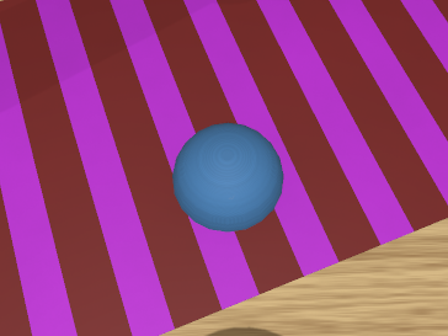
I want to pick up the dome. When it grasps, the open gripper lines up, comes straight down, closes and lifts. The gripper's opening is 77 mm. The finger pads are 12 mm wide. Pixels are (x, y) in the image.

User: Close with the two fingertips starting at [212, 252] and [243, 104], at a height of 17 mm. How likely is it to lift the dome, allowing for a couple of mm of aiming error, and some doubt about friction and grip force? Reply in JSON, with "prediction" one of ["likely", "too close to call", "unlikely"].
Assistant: {"prediction": "too close to call"}
